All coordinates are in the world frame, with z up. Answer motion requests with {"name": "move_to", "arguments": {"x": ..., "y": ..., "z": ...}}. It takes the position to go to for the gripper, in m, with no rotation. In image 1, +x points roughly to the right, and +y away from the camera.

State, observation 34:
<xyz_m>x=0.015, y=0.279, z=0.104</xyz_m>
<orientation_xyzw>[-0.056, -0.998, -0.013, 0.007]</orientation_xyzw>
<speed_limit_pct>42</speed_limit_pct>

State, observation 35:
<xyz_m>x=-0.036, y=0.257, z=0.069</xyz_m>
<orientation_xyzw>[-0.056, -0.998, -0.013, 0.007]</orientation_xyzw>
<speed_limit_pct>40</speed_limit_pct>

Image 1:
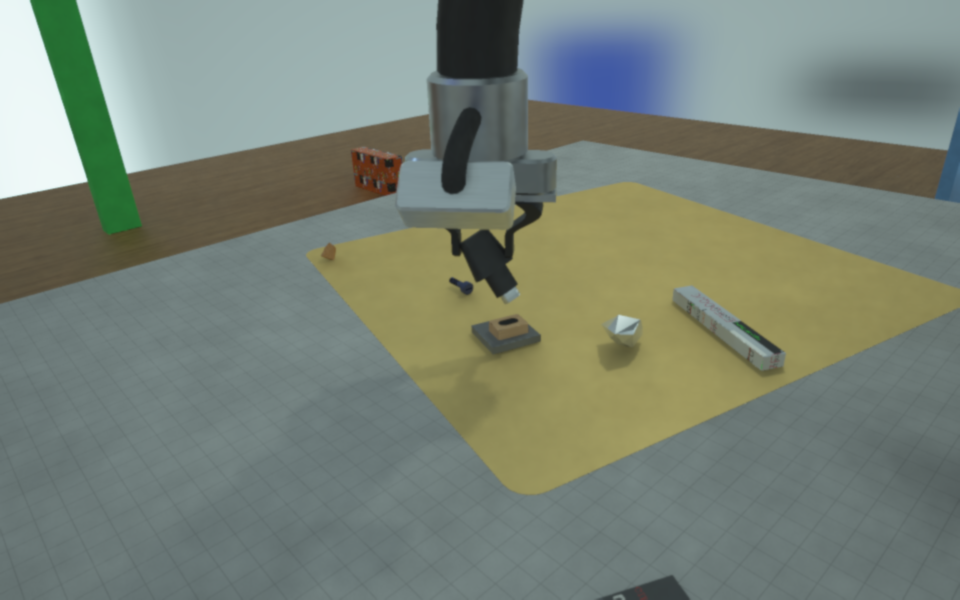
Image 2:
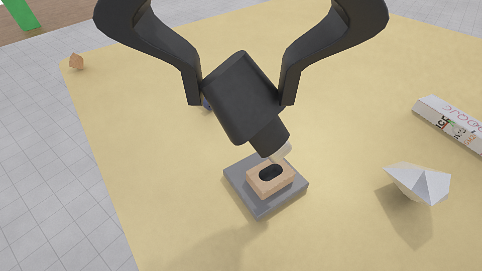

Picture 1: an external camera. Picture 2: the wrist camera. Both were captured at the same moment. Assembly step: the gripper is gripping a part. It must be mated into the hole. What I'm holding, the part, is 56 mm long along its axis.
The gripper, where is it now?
x=-0.036, y=0.257, z=0.069
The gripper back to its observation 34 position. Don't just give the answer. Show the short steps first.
Now at x=-0.036, y=0.257, z=0.069
Move by x=0.051, y=0.022, z=0.035
x: -0.036 + 0.051 = 0.015
y: 0.257 + 0.022 = 0.279
z: 0.069 + 0.035 = 0.104
Answer: {"name": "move_to", "arguments": {"x": 0.015, "y": 0.279, "z": 0.104}}
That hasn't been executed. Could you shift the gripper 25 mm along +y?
{"name": "move_to", "arguments": {"x": -0.036, "y": 0.282, "z": 0.069}}
